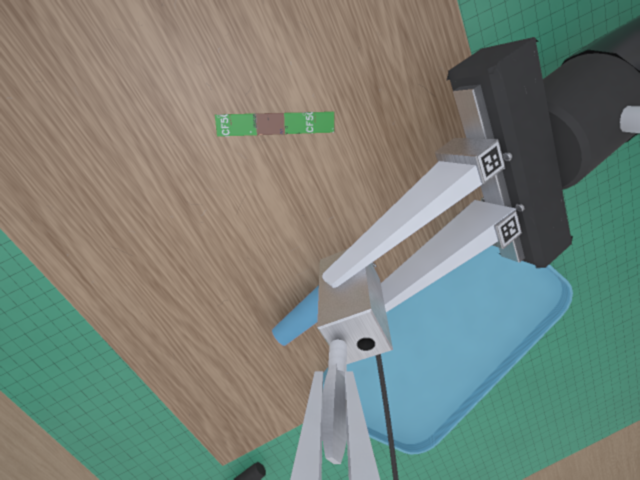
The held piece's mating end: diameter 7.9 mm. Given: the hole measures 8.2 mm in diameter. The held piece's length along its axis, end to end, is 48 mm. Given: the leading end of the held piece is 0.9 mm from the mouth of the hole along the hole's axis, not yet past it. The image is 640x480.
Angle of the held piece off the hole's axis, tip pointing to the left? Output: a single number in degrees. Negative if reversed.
-4
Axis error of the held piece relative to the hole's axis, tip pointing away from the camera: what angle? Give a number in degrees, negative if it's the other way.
-13
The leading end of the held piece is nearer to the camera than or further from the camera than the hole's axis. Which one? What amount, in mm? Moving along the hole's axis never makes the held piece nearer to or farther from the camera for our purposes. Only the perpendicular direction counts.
2.3 mm nearer
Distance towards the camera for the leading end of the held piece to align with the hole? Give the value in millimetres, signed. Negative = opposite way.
-2.3
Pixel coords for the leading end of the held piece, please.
(338, 343)
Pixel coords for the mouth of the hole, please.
(366, 344)
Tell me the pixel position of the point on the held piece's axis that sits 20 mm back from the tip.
(336, 386)
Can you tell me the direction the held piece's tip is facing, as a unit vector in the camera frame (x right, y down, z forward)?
[0.07, -0.70, 0.71]
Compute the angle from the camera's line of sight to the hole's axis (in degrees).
46
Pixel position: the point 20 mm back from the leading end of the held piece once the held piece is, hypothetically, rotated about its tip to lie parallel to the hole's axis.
(339, 380)
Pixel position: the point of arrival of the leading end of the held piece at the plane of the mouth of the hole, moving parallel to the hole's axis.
(338, 341)
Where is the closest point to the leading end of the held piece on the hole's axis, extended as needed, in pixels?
(366, 345)
